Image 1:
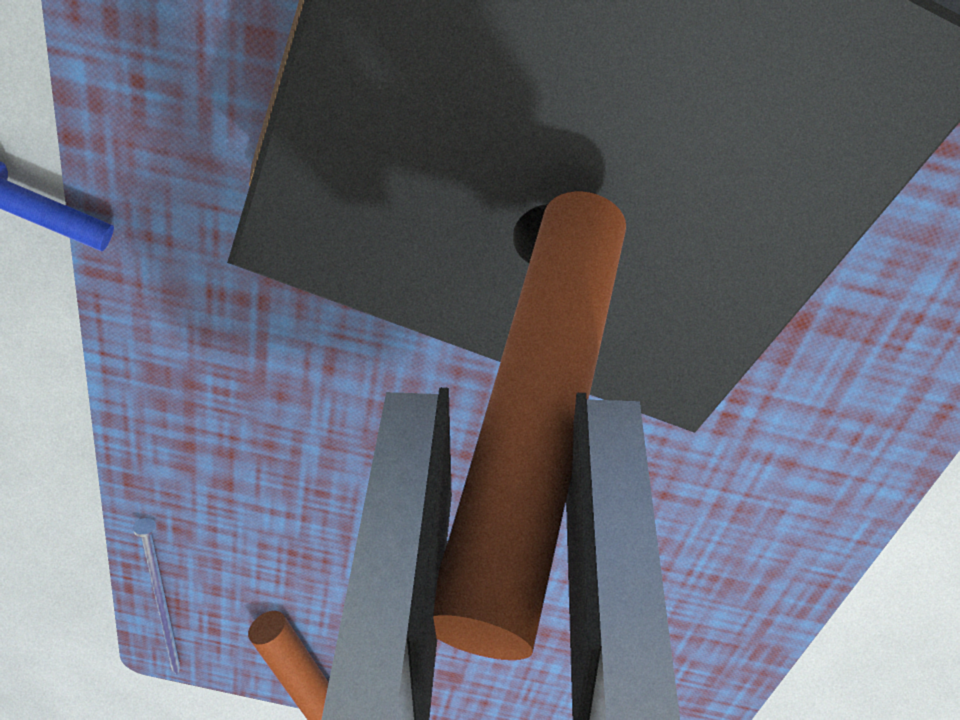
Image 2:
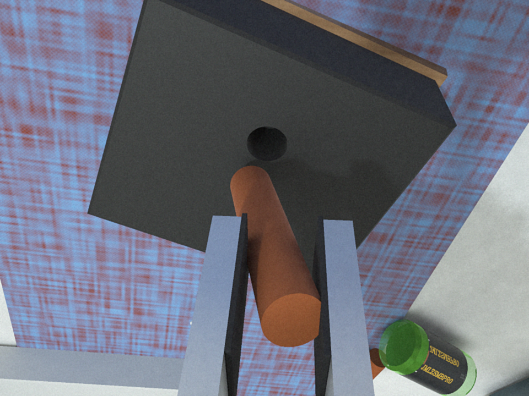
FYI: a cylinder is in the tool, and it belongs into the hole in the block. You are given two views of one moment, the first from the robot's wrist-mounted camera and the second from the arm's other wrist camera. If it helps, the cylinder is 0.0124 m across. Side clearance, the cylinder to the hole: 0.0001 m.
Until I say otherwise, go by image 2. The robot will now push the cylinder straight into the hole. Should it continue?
Not yet. Tilt the cylinder's rear end 10.1 deg left and 15.7 deg away from the camera, pivoting on its tip. Shift the cylinder 3.7 mm right and 9.1 mm toward the camera. Then guide it straight in.

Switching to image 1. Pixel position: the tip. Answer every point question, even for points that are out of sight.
(584, 222)

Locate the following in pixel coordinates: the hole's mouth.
(551, 237)

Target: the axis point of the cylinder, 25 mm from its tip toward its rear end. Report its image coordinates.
(550, 355)

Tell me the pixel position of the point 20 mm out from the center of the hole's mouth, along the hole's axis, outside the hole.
(552, 311)

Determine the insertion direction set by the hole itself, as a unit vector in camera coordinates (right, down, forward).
[0.05, -0.65, 0.76]

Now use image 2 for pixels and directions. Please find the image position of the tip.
(250, 184)

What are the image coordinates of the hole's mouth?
(267, 144)

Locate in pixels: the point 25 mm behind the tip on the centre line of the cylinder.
(262, 223)

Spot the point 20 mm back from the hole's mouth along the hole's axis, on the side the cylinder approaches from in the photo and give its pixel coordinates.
(263, 184)

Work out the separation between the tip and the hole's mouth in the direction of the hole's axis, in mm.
9.3

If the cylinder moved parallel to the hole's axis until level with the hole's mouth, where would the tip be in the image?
(252, 166)

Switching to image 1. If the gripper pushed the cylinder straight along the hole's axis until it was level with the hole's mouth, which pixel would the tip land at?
(582, 191)

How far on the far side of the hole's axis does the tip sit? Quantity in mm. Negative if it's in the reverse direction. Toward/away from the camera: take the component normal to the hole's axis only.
-8.2

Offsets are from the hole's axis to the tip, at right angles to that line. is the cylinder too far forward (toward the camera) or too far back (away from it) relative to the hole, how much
too far forward, 8.2 mm
